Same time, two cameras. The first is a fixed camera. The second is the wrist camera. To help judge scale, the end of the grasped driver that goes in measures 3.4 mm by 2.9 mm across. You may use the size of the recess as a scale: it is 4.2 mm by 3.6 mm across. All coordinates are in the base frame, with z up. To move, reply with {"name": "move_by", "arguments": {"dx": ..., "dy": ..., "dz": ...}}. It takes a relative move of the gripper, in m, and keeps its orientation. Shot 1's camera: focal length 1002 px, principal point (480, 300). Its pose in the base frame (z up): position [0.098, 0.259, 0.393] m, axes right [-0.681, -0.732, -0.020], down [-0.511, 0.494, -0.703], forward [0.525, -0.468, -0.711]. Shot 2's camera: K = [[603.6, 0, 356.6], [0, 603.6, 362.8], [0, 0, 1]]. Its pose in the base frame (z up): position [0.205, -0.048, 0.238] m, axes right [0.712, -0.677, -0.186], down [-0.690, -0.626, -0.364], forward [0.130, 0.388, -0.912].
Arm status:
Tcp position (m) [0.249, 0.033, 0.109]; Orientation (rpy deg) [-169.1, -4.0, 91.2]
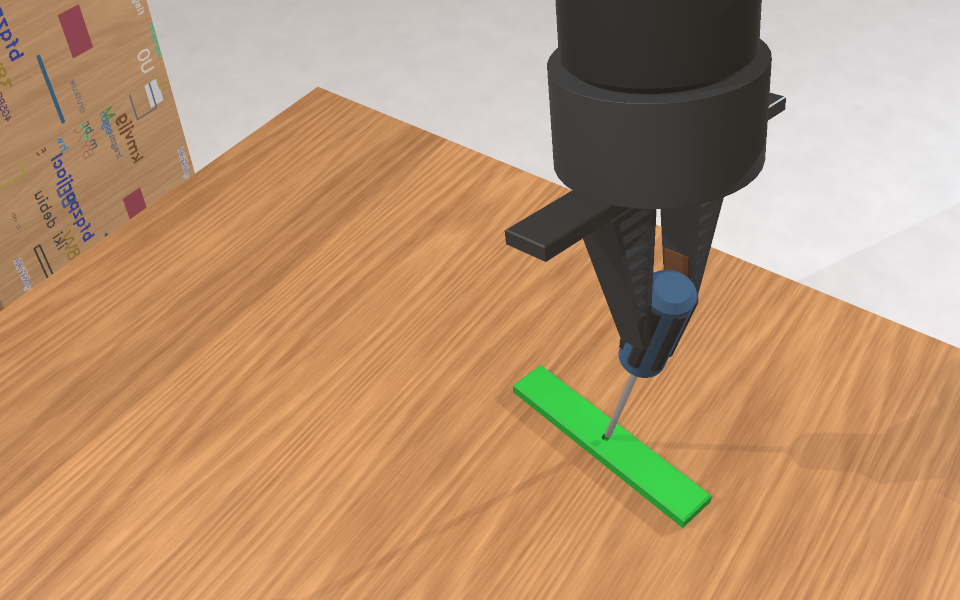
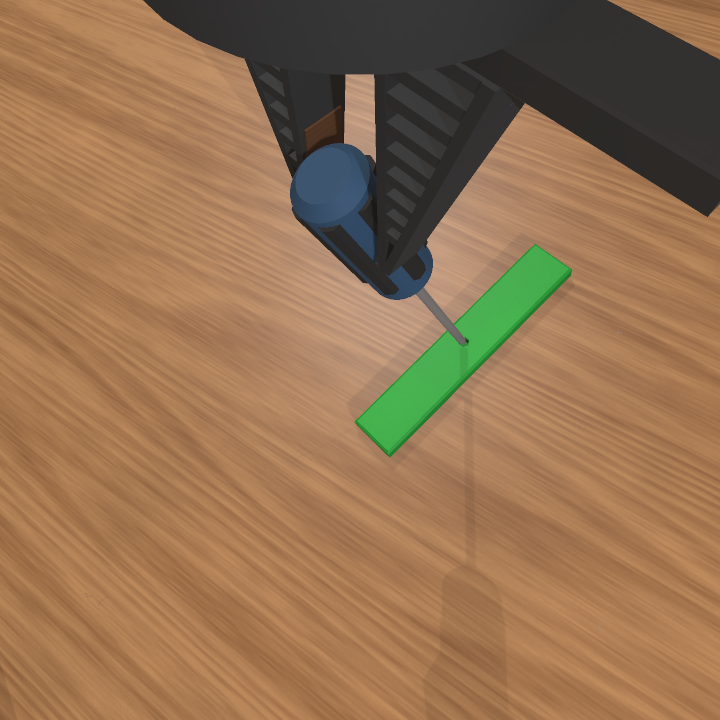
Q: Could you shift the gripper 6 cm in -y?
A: {"name": "move_by", "arguments": {"dx": 0.000, "dy": -0.060, "dz": 0.000}}

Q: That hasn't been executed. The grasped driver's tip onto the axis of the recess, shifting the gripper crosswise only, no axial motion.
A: {"name": "move_by", "arguments": {"dx": 0.001, "dy": 0.000, "dz": 0.000}}
